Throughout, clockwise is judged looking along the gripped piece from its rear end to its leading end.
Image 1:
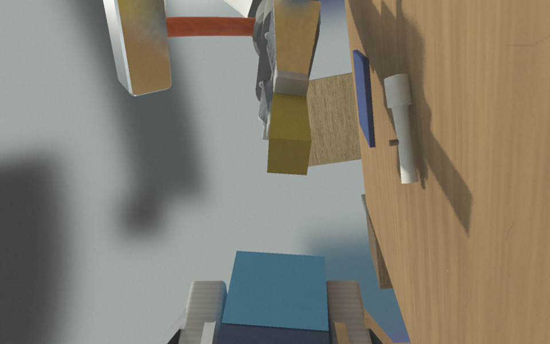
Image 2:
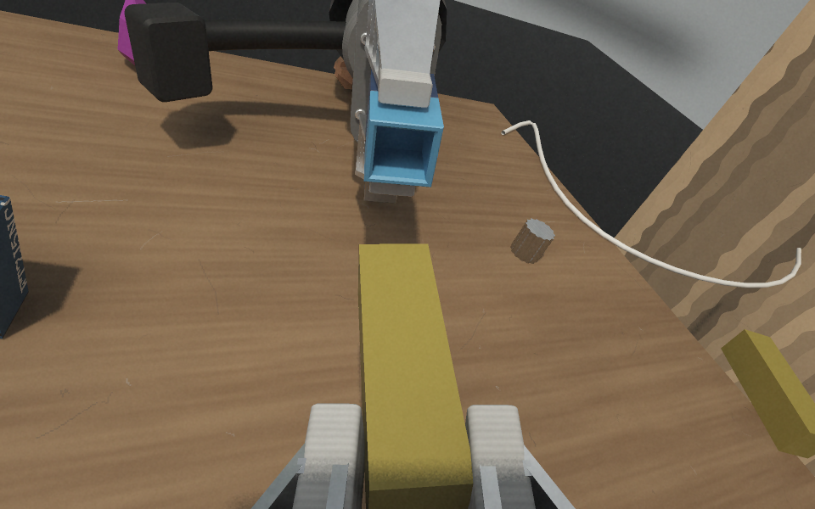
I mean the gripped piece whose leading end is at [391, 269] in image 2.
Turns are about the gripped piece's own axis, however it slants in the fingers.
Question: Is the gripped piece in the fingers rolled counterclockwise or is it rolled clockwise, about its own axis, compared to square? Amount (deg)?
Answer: Clockwise, 5 deg
